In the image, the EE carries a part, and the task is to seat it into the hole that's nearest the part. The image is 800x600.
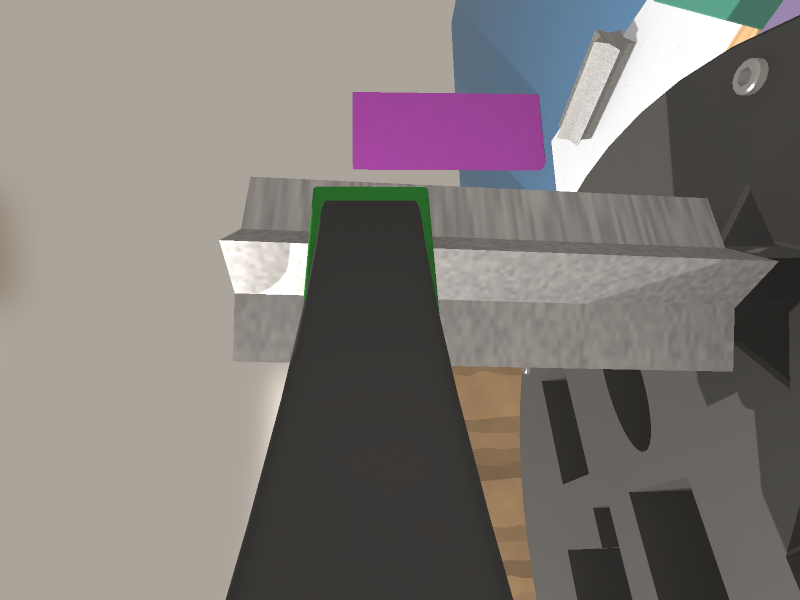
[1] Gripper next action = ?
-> Swing the part's rear end 2 degrees toward the bottom of the picture, pivoting on its tip. Shift the part 1 mm to the near side. Then slide it straight in.

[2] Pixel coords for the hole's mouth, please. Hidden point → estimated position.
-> [739, 288]

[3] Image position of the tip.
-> [698, 288]

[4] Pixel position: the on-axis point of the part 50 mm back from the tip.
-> [439, 279]

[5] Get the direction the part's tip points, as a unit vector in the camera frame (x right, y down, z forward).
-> [1.00, 0.03, 0.07]

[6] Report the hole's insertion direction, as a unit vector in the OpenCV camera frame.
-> [1.00, -0.01, 0.05]

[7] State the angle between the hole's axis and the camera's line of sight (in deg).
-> 49 degrees

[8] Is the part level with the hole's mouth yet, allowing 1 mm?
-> No

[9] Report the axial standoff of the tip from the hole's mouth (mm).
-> 7 mm

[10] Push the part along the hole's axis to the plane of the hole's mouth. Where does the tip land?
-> [734, 287]
